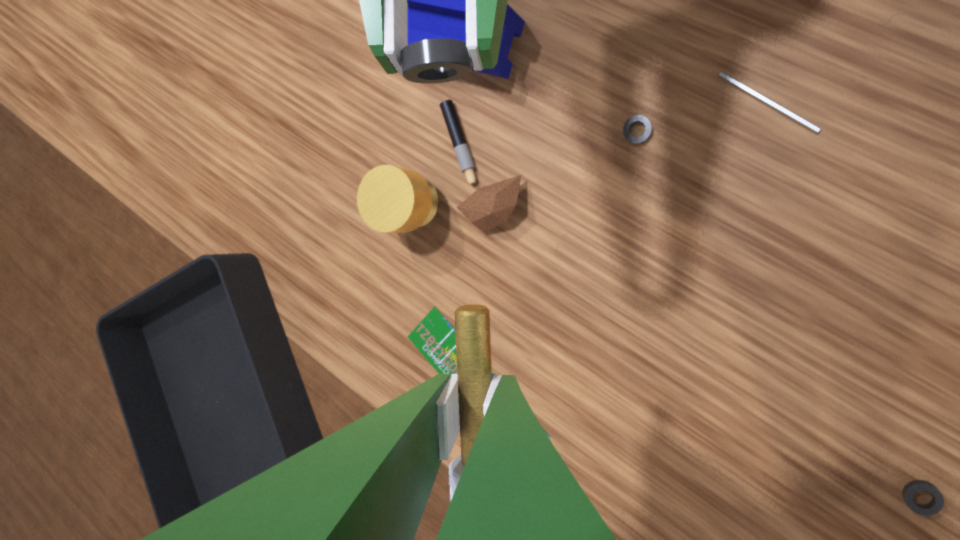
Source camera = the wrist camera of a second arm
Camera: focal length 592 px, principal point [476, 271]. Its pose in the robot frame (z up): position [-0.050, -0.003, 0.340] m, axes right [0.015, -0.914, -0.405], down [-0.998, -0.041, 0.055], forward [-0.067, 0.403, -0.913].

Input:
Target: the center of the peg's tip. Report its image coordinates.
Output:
[471, 307]
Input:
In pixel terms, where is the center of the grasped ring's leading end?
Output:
[437, 73]
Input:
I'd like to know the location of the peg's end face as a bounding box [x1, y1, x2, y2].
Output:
[457, 304, 485, 311]
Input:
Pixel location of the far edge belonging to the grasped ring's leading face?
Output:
[438, 83]
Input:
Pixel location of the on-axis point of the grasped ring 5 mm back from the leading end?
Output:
[435, 50]
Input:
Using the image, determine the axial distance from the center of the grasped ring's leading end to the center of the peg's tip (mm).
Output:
53.1
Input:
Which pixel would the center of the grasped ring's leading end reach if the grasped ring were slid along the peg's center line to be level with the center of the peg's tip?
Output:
[448, 308]
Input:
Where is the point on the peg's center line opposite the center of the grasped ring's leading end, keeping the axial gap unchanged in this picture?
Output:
[462, 72]
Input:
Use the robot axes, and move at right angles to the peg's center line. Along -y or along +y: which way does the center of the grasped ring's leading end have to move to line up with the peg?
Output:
-y
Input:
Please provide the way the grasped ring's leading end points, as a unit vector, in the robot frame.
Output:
[-0.99, -0.11, -0.02]
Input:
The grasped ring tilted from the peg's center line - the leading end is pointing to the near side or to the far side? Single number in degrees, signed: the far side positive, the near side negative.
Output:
-8
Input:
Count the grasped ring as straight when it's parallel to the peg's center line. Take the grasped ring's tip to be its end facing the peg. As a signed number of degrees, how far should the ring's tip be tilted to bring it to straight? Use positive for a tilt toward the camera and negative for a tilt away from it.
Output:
-8°
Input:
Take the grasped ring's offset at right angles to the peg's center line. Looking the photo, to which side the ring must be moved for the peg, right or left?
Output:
Right
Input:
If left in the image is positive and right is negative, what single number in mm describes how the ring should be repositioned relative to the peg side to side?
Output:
-5.5 mm
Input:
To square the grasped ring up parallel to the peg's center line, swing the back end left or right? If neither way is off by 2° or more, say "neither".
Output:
Right
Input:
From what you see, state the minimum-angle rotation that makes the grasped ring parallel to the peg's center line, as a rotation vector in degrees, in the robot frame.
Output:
[1, -6, -6]
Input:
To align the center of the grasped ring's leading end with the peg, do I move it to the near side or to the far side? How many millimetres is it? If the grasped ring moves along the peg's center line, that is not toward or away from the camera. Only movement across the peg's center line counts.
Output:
0.3 mm to the near side
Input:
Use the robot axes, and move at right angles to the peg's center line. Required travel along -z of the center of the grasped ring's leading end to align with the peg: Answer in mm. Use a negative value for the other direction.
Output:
2.1
